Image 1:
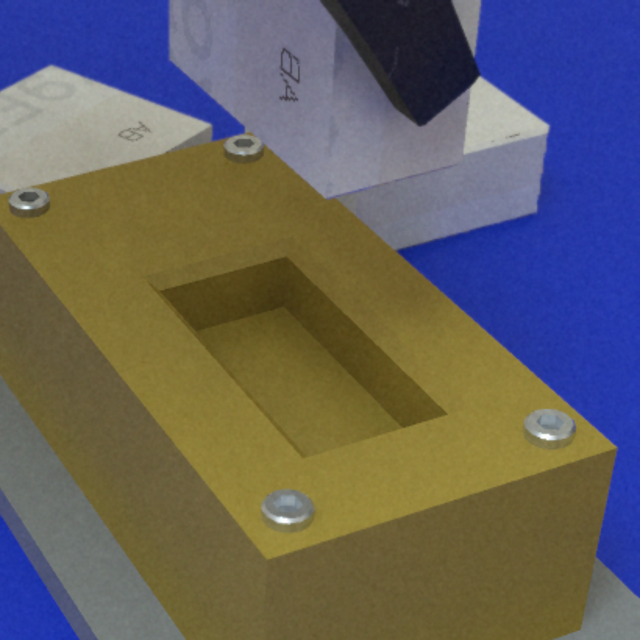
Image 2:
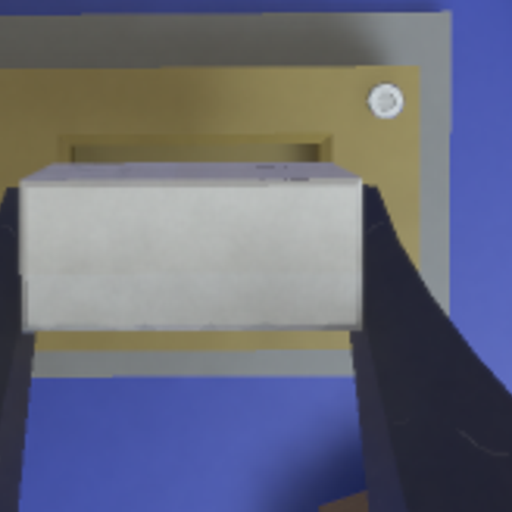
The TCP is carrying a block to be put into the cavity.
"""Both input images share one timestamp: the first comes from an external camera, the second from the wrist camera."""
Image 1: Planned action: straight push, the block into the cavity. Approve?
Yes. It's lined up and straight, so slide it straight in.
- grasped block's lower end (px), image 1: (306, 113)
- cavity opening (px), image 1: (297, 338)
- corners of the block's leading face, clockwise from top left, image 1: (177, 66), (289, 40), (451, 167), (327, 199)
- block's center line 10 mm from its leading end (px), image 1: (311, 32)
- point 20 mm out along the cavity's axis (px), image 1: (304, 199)
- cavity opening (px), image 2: (195, 205)
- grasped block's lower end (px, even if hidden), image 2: (192, 223)
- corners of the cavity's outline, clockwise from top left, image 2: (68, 145), (321, 144), (321, 264), (70, 265)
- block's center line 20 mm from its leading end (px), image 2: (191, 238)
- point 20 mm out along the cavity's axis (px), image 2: (195, 216)
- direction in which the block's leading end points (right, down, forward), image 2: [0.02, -0.07, 1.00]
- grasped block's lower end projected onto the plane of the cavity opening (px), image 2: (192, 205)
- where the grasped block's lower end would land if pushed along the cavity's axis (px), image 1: (294, 336)
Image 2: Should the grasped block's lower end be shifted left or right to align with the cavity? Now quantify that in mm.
right, 0.5 mm
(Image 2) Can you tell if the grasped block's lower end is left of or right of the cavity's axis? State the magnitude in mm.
left, 0.5 mm
